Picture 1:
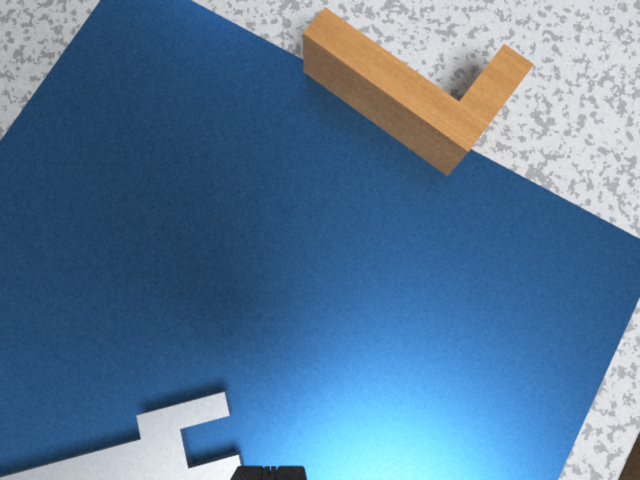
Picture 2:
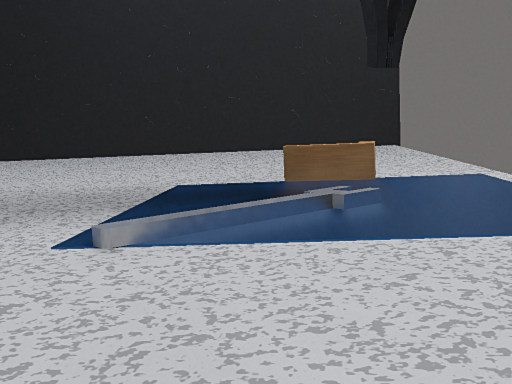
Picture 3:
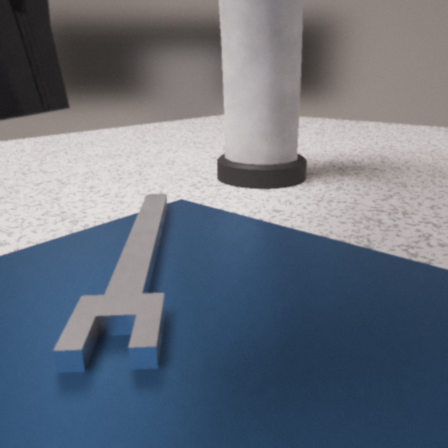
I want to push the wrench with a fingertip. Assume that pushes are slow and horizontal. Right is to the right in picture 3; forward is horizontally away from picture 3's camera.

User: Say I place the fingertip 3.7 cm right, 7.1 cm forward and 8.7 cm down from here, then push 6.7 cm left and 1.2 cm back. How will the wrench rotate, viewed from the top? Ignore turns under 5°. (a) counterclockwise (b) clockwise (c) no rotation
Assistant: b
